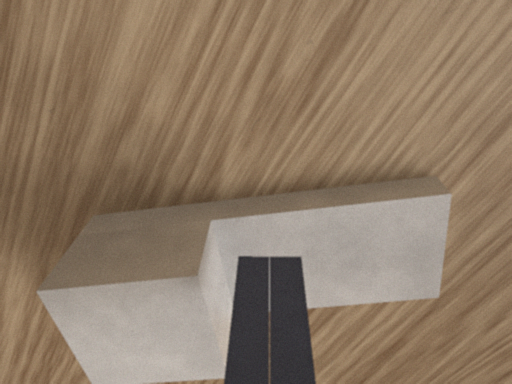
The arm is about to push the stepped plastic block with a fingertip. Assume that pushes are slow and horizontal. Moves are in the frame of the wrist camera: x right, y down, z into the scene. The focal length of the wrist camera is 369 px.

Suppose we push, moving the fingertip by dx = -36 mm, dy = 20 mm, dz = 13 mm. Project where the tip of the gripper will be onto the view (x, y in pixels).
(170, 315)

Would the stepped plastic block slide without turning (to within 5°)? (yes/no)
no

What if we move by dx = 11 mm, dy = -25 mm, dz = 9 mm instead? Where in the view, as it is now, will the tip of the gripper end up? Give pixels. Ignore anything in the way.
(300, 193)

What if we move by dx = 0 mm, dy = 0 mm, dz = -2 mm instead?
(270, 269)

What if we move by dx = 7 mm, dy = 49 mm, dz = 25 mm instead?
(285, 379)
